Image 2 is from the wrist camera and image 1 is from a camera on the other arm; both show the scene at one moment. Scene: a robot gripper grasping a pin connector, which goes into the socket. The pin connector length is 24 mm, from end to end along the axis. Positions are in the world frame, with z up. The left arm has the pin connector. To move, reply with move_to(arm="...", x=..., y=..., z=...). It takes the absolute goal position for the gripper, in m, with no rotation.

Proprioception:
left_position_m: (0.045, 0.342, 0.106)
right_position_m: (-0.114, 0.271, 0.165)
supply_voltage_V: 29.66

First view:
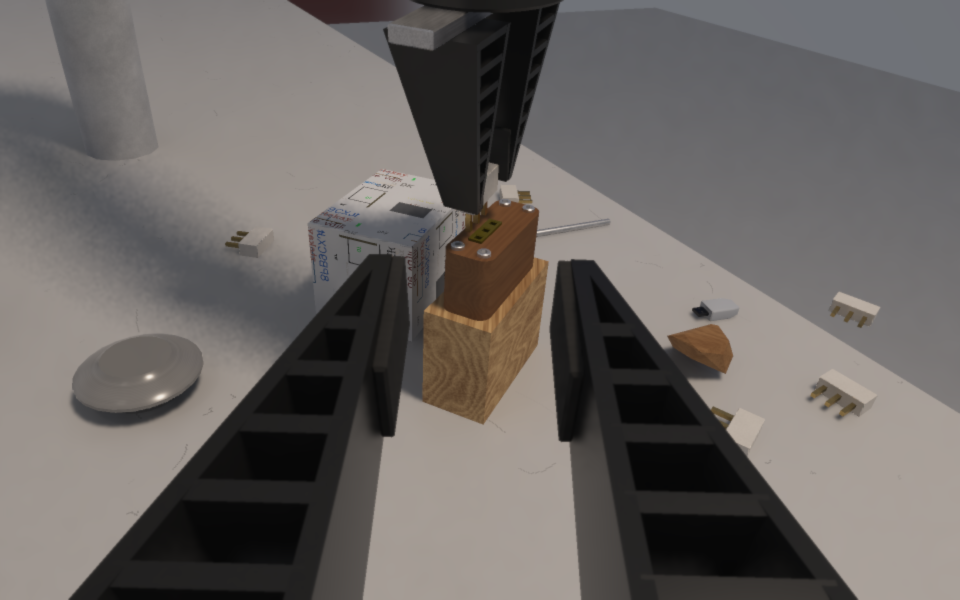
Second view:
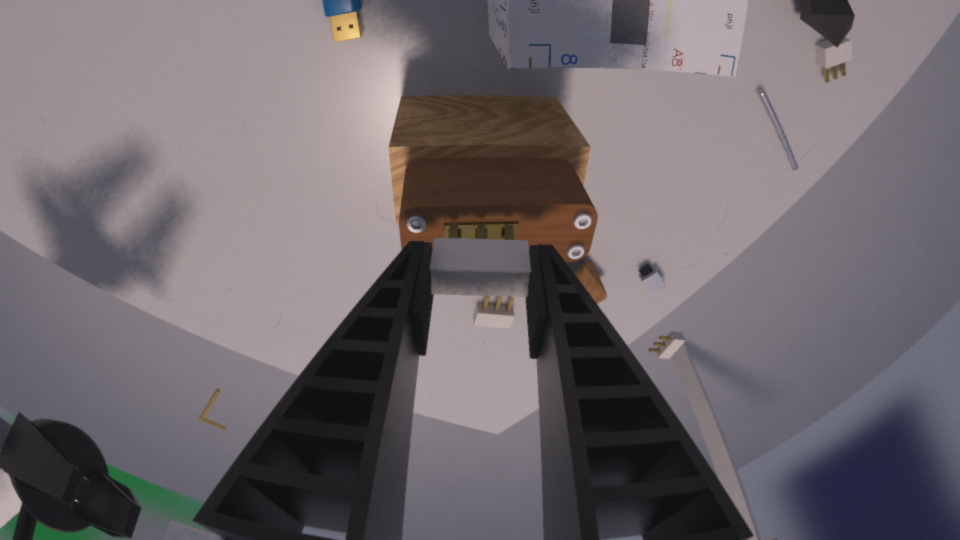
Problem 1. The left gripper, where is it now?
(0.045, 0.342, 0.106)
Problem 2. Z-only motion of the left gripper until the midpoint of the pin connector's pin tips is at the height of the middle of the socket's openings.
move_to(arm="left", x=0.045, y=0.342, z=0.103)
